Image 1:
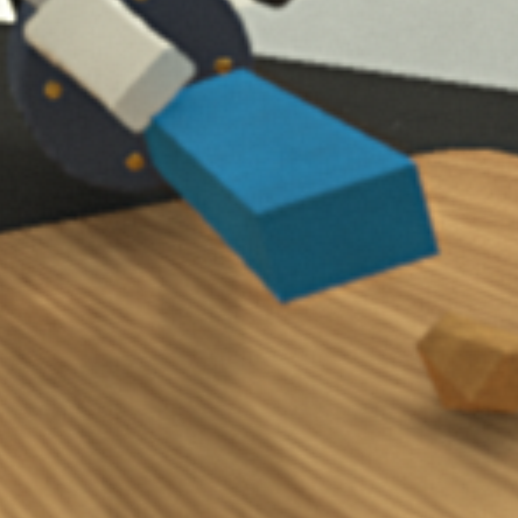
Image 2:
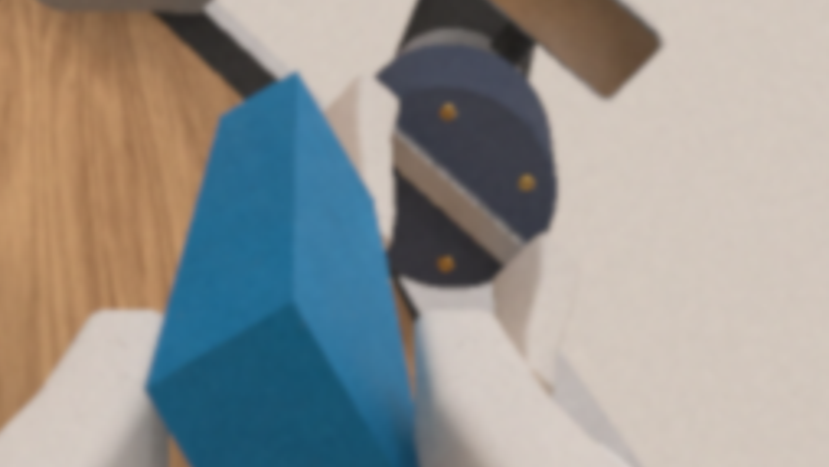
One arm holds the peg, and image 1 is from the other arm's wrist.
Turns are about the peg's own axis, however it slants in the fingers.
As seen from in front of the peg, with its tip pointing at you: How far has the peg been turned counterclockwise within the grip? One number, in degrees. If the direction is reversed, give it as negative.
-31
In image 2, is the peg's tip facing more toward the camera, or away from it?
away
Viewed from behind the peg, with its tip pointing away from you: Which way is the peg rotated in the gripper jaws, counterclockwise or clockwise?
counterclockwise
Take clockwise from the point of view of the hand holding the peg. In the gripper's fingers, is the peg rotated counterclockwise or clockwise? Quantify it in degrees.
31 degrees counterclockwise
